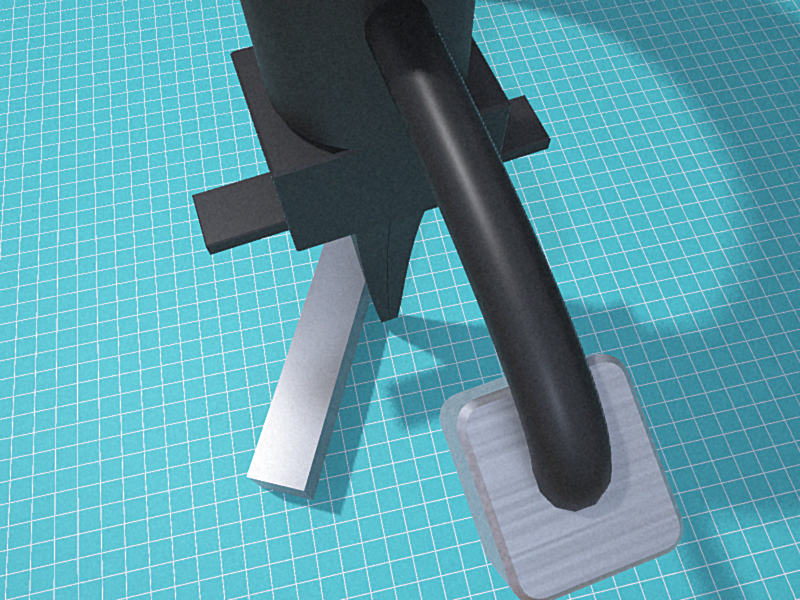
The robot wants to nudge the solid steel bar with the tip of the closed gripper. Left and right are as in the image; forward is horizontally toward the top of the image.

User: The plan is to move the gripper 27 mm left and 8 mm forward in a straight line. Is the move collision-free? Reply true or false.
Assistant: false
